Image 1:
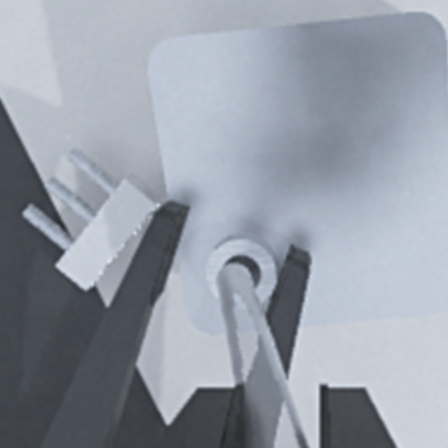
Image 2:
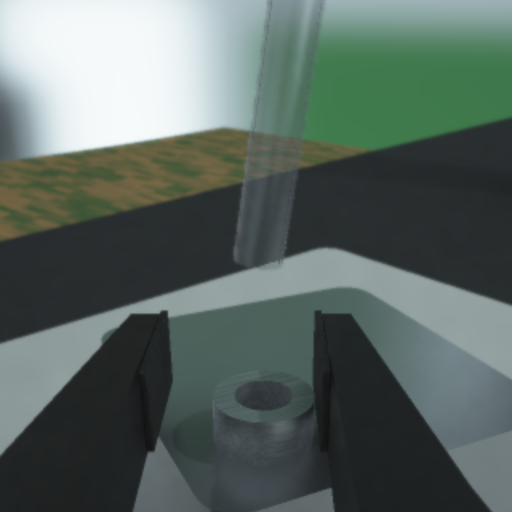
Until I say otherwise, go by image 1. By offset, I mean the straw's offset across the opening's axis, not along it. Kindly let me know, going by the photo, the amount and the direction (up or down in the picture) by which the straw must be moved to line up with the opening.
Down, 4.4 mm
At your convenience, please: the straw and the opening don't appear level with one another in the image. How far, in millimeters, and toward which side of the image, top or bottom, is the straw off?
Toward the top, 4.4 mm
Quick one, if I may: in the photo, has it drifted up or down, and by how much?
Up, 4.4 mm
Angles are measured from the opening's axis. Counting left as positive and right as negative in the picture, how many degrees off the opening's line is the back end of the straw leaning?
-9°
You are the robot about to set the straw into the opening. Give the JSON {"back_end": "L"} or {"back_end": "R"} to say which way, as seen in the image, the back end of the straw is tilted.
{"back_end": "R"}
